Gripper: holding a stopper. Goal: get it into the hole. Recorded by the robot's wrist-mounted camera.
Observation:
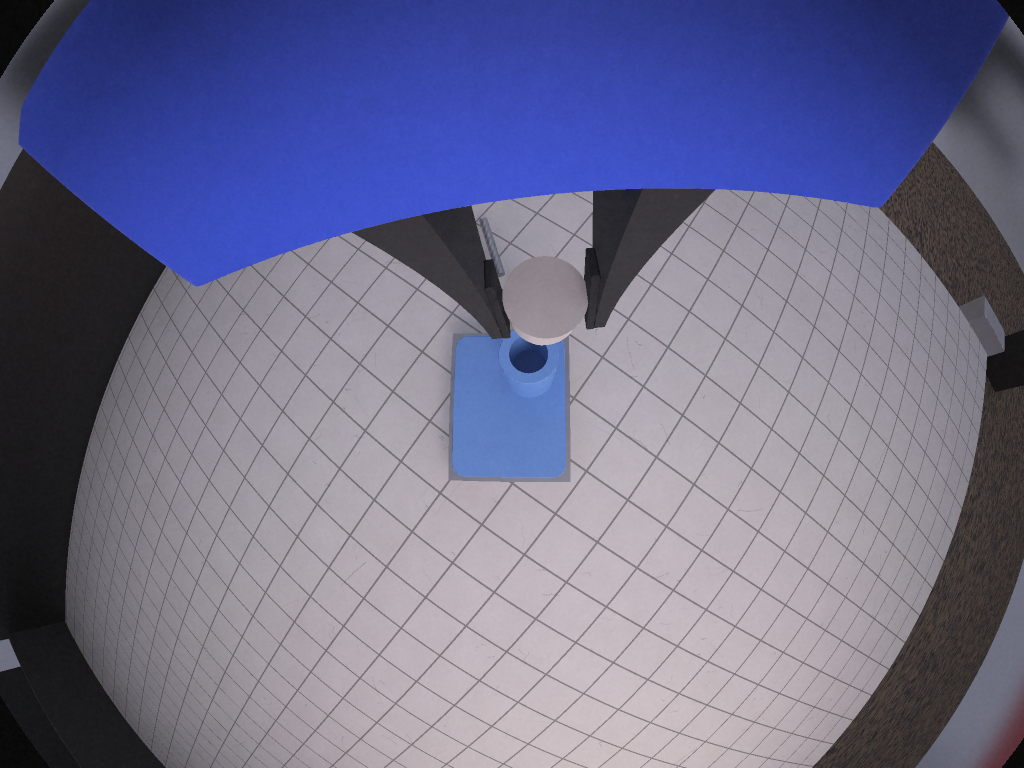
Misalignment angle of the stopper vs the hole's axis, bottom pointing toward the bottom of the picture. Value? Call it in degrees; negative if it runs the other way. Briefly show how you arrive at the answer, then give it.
Bottom at (541, 321)
30 mm back along its center line: (545, 298)
If it were straight, that would be at (543, 284)
The difference has a component of 13.0 px toward the bottom of the picture
At about 3.32 px/mm, that's 13.0 / 3.32 = 3.9 mm
Its rear end leans asin(3.9 / 30) = 7° that way, so its bottom points toward the top of the picture
Answer: -7
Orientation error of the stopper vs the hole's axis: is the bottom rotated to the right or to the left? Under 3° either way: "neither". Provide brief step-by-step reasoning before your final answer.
Bottom at (541, 321)
30 mm back along its center line: (545, 298)
If it were straight, that would be at (543, 284)
The difference has a component of 1.6 px to the right
At about 3.67 px/mm, that's 1.6 / 3.67 = 0.4 mm
Its rear end leans asin(0.4 / 30) = 1° that way, so its bottom points to the left
Answer: neither
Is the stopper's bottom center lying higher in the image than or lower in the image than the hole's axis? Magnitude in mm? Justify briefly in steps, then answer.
Bottom at (541, 321), hole at (528, 354)
Gap along the axis ≈ 87.6 mm
Pushed straight in, it lands at (538, 372)
Its miss has a component of 18.2 px toward the bottom of the picture
Scale that way ≈ 1.69 px/mm
Offset = 18.2 / 1.69 = 10.8 mm
Answer: Lower, 10.8 mm
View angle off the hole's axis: 15°
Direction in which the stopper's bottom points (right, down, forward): [0.01, 0.04, 1.00]
